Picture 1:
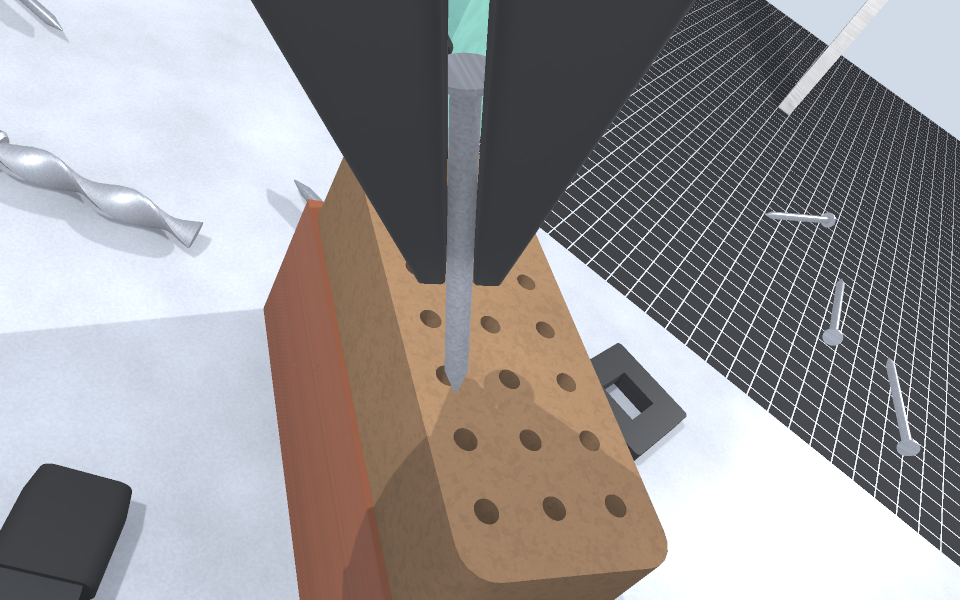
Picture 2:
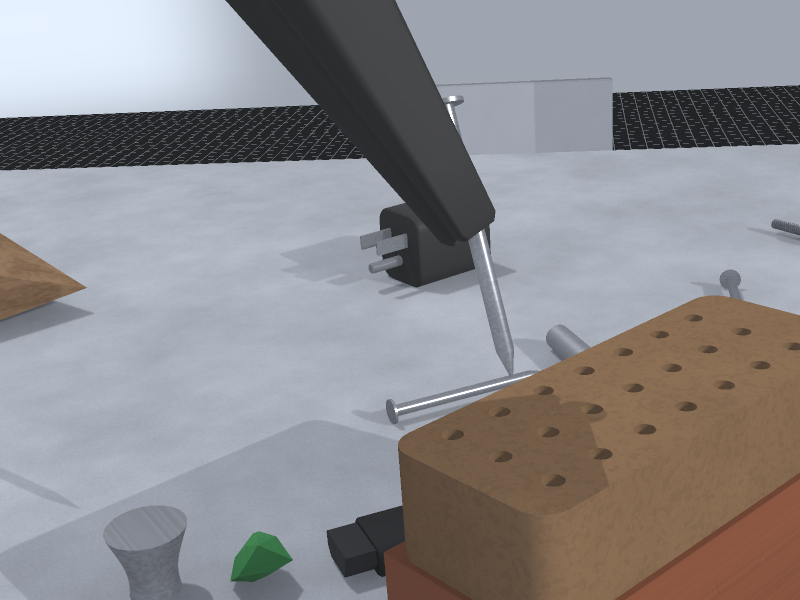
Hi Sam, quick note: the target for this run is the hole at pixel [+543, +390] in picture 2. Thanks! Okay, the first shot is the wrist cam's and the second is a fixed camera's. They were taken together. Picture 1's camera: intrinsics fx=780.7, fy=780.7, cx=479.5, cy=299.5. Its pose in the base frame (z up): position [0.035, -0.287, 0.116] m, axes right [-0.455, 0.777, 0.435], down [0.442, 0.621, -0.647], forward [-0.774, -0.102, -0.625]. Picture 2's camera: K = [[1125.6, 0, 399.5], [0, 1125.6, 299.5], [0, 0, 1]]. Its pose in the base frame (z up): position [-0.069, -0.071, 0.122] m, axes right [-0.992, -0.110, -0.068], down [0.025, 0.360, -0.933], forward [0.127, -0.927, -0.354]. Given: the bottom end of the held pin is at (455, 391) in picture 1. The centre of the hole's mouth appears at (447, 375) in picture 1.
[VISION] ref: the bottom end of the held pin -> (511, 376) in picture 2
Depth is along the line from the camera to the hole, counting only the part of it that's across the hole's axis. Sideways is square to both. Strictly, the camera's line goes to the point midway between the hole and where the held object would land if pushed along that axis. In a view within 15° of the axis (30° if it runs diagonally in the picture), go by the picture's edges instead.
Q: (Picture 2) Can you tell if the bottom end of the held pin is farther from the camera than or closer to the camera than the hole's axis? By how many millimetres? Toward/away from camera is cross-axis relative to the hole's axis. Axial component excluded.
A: 3.4 mm closer

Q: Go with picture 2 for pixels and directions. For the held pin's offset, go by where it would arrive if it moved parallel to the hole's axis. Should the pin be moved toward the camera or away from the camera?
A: away from the camera

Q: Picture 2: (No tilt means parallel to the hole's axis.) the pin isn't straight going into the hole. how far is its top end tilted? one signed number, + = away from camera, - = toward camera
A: +20.1°

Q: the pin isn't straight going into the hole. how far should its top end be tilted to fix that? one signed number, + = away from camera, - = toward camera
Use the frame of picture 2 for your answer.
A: -20.1°

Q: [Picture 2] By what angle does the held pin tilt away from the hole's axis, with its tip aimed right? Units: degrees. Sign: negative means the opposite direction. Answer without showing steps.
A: 12.1

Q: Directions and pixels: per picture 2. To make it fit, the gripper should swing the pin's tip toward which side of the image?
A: Left
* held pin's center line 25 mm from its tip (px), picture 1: (459, 289)
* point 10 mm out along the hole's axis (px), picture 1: (470, 342)
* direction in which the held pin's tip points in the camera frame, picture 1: [-0.04, 0.71, 0.71]
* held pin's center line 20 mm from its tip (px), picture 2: (489, 287)
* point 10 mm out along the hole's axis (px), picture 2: (542, 349)
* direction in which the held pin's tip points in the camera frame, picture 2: [0.24, 0.97, -0.01]
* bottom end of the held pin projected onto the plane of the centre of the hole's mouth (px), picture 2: (512, 397)
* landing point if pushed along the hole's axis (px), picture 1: (443, 407)
